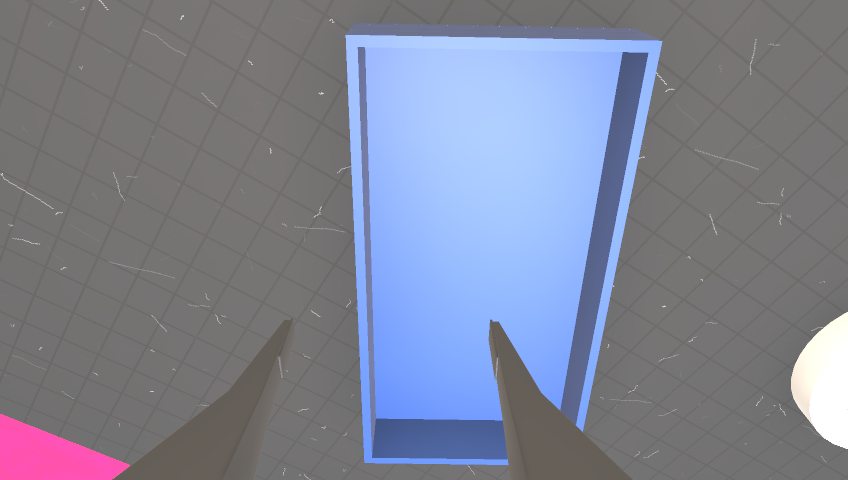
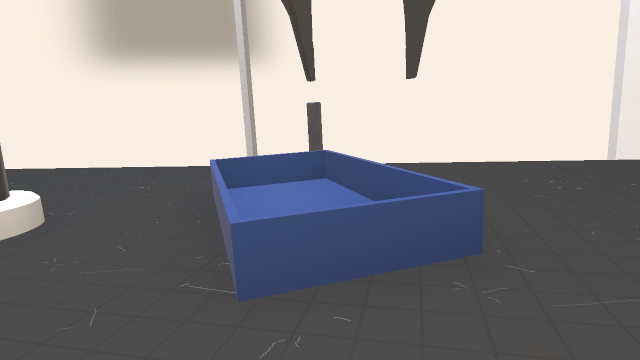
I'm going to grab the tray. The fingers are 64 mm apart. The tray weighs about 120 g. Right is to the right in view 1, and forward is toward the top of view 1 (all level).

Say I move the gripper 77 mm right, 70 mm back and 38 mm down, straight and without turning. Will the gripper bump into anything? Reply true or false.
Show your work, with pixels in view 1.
Path of the gripper's tip: (391, 329) to (574, 404)
Height above the table: 84 mm to 46 mm
Nothing is in the way.
Answer: false
